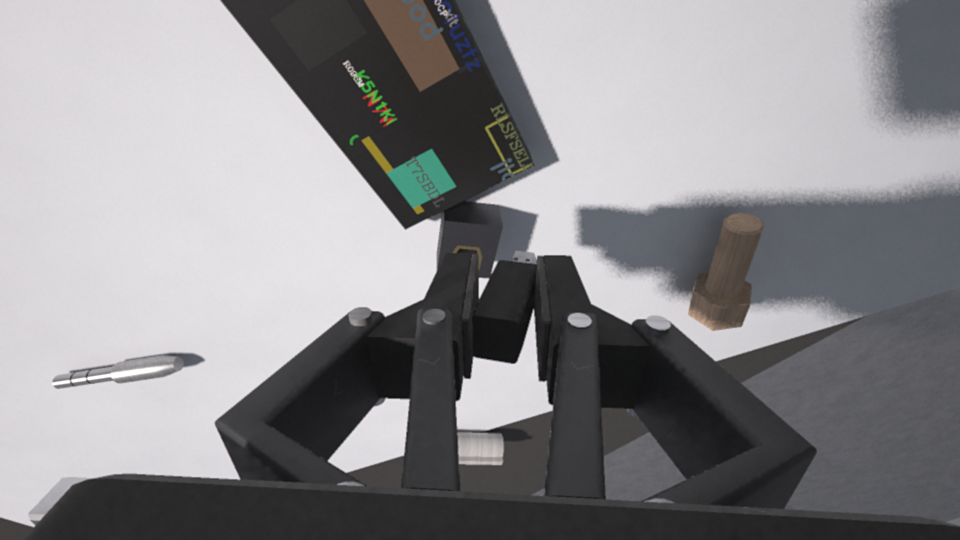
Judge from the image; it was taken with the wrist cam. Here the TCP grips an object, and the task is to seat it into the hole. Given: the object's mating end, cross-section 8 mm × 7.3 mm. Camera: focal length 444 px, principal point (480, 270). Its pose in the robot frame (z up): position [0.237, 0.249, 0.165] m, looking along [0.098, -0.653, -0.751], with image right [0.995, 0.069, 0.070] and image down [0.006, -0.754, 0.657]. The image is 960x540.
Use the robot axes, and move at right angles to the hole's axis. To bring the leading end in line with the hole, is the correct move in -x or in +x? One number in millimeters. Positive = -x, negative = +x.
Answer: 16.3

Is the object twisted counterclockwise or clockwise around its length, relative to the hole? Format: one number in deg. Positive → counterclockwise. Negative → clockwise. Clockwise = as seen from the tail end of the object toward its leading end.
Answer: 11

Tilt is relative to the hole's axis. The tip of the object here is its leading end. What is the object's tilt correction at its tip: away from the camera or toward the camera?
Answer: The tip needs 15° toward the camera.

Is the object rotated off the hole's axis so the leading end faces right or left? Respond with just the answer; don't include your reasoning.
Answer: right

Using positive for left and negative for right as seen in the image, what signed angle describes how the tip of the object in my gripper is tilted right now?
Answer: -17°

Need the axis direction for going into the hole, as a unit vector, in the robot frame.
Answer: [0.00, 0.00, -1.00]

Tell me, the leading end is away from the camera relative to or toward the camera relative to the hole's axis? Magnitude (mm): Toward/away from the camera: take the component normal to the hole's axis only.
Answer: 10.9 mm toward

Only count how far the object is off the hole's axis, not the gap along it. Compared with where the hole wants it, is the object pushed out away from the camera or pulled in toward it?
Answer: Pulled in
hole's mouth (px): (466, 257)
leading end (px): (524, 262)
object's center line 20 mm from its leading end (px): (511, 295)
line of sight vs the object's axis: 28°
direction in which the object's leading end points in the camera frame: [0.26, -0.46, 0.85]
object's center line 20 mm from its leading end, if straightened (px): (535, 309)
